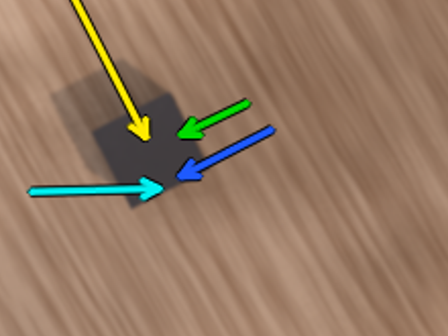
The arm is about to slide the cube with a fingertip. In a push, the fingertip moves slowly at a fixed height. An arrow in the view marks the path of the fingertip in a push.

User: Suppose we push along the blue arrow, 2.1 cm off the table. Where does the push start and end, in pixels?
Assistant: From (271, 129) to (180, 176)

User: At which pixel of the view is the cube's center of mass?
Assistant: (152, 149)

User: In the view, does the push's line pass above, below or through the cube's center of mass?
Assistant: Below it

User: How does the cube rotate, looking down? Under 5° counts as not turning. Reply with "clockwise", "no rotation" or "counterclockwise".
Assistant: clockwise
